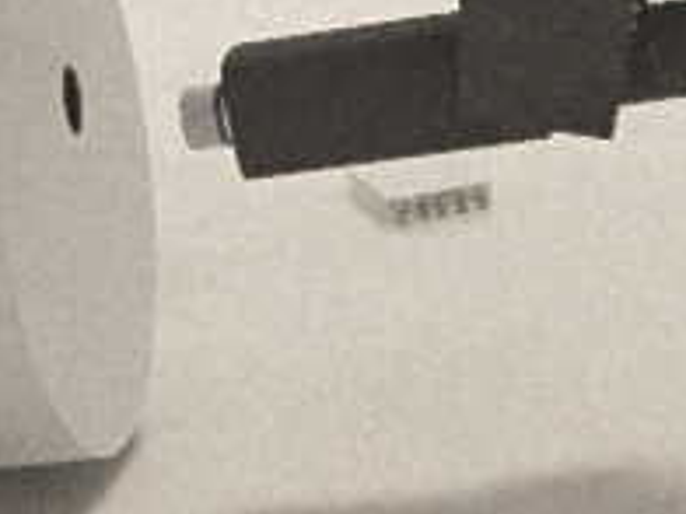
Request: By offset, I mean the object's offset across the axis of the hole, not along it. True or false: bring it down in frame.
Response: False

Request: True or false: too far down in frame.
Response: True
